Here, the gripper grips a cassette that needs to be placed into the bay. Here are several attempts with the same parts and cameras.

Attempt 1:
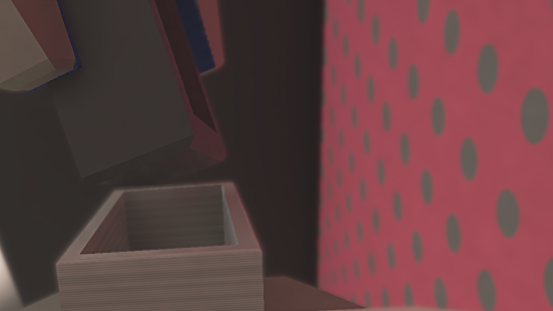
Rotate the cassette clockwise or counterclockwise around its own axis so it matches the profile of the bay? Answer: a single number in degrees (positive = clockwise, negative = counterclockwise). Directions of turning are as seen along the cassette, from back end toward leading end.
-6
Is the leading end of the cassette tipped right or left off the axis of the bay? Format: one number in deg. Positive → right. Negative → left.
15
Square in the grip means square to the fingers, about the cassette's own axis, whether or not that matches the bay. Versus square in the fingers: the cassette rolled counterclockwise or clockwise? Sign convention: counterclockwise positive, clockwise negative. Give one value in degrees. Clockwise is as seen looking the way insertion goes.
16
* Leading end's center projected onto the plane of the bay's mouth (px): [175, 213]

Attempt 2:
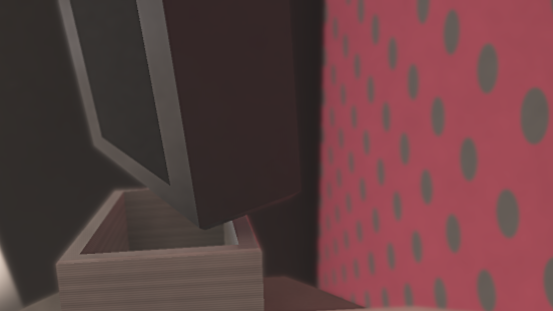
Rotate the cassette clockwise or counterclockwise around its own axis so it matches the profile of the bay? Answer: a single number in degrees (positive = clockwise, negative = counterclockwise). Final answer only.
25
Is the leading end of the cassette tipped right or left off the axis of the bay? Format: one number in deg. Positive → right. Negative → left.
6
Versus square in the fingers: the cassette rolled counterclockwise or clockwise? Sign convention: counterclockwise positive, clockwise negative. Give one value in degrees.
22
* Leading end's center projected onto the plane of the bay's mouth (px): [183, 211]

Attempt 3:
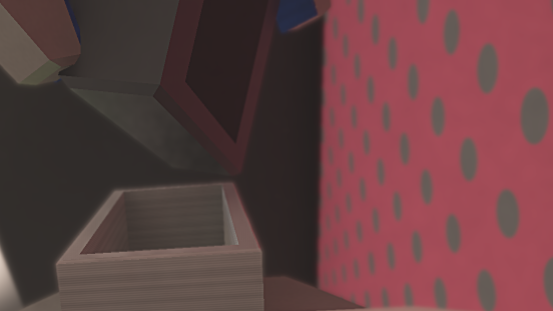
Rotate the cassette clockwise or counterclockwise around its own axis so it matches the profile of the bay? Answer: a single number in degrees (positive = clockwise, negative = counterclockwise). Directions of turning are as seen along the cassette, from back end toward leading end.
-20
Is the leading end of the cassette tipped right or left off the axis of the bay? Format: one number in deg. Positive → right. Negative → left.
-17
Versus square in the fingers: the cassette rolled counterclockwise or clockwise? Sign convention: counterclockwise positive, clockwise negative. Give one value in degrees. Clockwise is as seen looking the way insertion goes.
21
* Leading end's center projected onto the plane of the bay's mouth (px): [169, 207]

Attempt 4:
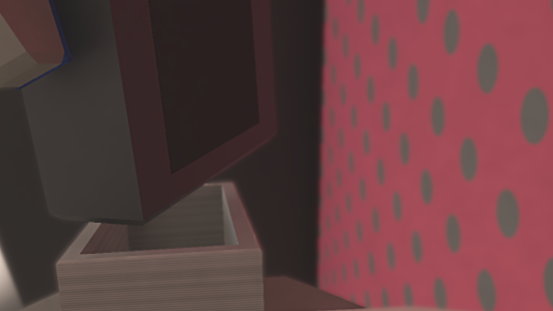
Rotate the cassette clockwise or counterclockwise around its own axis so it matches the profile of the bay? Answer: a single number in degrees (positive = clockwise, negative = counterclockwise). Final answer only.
-29
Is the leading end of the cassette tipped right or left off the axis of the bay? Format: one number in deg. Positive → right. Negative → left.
3
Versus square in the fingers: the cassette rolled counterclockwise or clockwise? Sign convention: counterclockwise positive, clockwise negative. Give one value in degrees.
0
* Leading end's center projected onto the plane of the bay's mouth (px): [182, 215]
